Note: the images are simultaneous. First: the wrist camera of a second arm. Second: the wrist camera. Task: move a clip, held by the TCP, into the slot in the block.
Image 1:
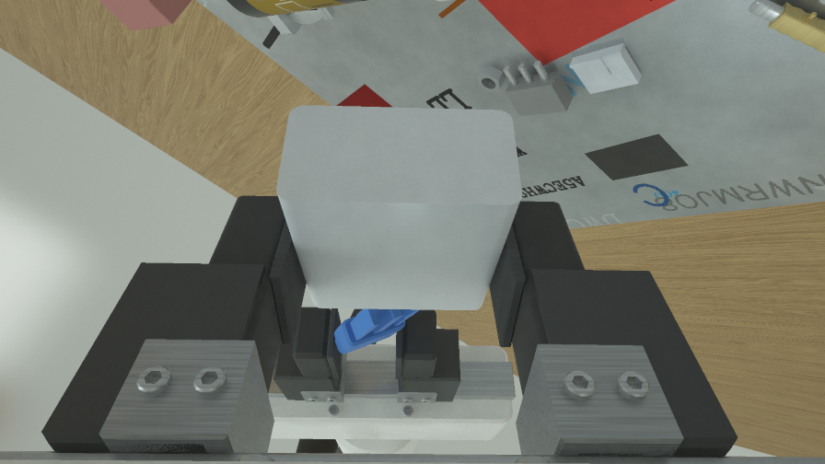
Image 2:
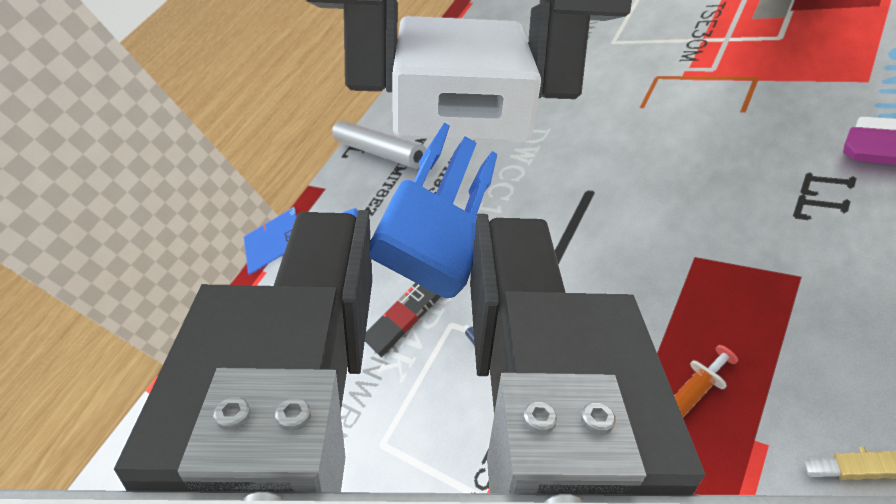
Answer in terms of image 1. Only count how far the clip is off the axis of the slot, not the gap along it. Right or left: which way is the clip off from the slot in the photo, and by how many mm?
Left, 2.3 mm
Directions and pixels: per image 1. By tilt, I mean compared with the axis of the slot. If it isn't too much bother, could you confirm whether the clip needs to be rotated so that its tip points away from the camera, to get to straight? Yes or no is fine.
Yes
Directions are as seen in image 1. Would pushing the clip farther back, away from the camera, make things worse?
Yes
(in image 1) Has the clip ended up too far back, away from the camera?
Yes
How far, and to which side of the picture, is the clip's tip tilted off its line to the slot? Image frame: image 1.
15.8° to the right
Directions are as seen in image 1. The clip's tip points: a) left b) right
b
